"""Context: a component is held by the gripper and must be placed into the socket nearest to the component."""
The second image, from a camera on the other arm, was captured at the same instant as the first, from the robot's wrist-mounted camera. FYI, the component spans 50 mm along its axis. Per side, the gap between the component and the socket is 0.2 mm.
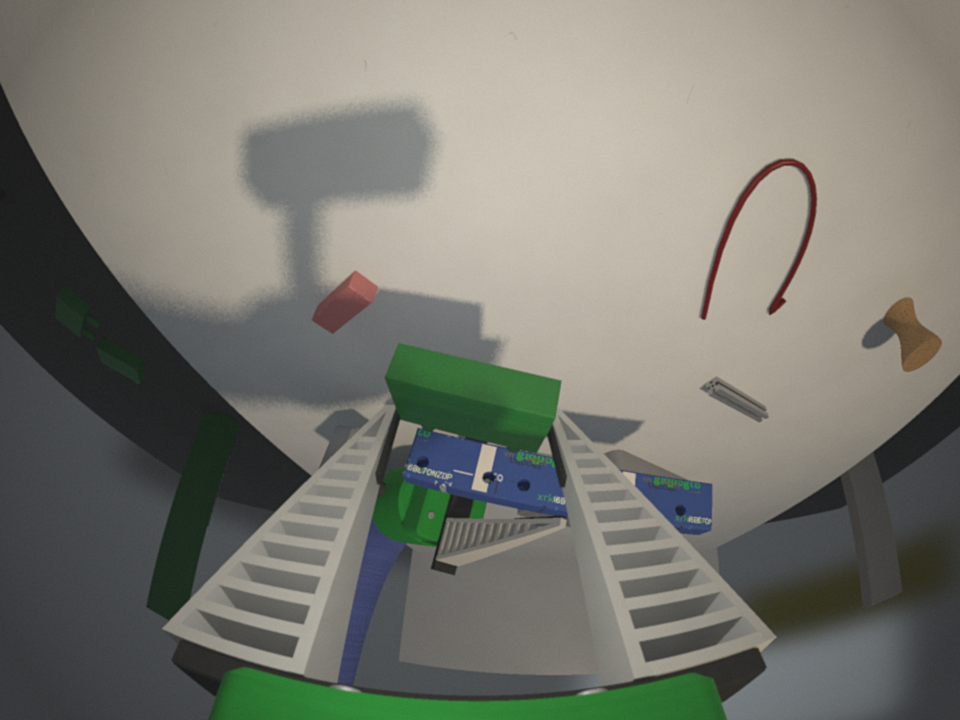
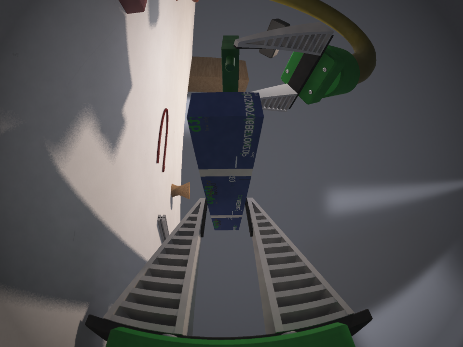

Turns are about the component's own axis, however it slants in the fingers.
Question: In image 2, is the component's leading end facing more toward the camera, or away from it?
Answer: Toward
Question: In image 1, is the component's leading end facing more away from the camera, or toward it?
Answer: Away
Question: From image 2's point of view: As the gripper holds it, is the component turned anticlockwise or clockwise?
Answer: Anticlockwise
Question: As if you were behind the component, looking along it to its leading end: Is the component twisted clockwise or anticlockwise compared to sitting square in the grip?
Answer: Clockwise
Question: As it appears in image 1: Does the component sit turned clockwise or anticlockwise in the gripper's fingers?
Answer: Clockwise
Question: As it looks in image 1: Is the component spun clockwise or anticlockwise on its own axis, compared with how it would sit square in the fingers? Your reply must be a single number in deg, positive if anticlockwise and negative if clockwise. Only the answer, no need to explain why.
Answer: -14
